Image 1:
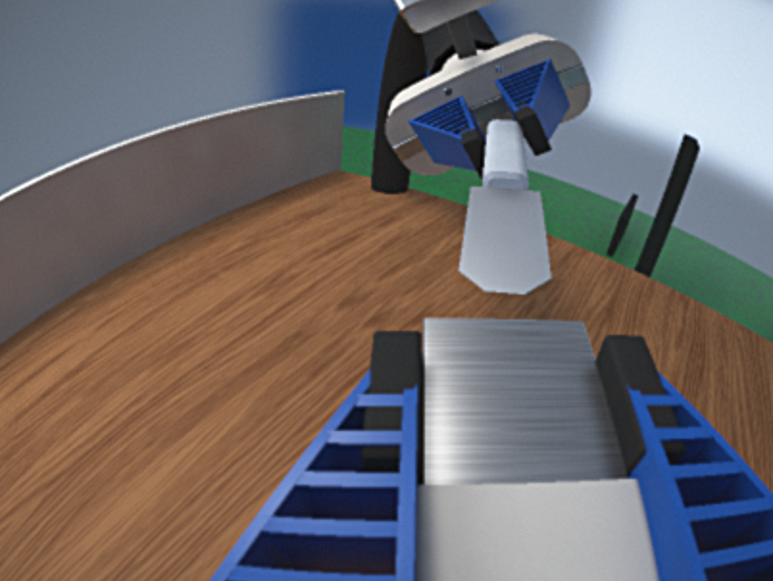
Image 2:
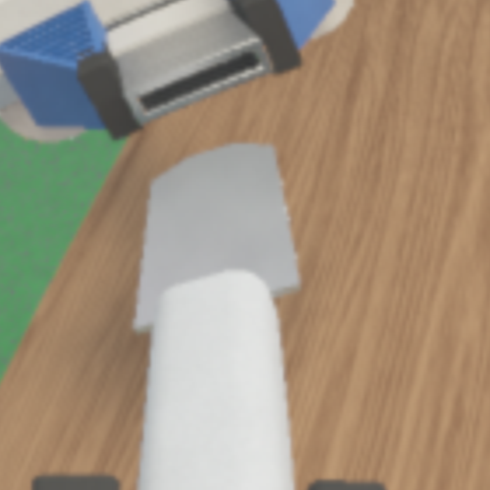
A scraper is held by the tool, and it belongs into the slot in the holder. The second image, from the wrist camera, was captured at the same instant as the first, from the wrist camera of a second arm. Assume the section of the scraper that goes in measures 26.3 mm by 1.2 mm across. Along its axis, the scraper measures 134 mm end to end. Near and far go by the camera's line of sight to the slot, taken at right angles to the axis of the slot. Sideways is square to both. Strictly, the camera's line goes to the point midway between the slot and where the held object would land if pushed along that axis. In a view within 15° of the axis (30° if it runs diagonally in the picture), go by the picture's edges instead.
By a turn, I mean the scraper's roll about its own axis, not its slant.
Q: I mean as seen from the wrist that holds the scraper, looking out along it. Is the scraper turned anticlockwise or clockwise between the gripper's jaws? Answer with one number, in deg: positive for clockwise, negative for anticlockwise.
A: -27
